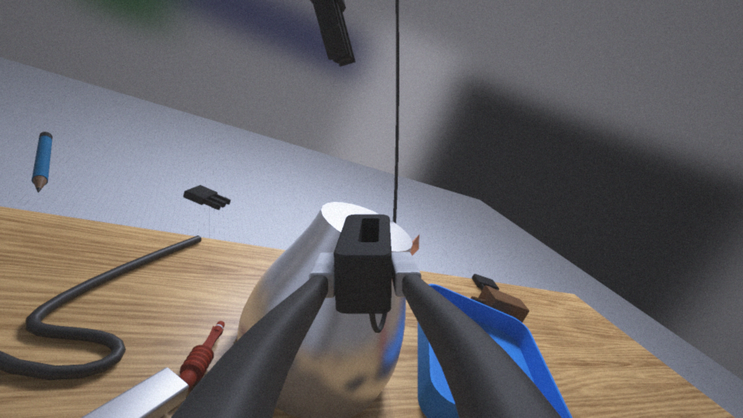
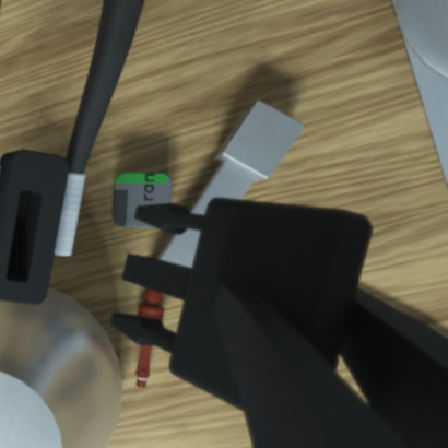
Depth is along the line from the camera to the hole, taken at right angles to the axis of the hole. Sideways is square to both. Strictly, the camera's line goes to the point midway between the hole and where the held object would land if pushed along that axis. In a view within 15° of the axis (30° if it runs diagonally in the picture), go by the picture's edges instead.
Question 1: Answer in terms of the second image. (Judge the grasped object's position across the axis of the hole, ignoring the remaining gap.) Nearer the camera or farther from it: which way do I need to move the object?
Nearer the camera.
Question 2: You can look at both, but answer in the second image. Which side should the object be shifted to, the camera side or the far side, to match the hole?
The camera side, 8.1 mm.
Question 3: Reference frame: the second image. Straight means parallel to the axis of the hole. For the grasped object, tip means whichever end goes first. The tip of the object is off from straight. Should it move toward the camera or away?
away
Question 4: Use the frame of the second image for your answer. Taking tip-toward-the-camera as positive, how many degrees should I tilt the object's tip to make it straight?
-14 degrees
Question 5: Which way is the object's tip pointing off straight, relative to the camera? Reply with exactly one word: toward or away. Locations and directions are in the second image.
toward
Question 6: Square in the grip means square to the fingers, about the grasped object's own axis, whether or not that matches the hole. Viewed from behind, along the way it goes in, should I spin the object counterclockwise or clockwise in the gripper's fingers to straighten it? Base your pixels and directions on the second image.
counterclockwise
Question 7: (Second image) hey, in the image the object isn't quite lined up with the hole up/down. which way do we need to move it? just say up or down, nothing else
down
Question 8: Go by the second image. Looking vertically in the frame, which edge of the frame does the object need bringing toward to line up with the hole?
The bottom edge
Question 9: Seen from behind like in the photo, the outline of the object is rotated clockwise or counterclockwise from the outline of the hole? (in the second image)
clockwise
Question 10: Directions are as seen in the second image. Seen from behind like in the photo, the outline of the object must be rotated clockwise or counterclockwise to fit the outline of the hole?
counterclockwise
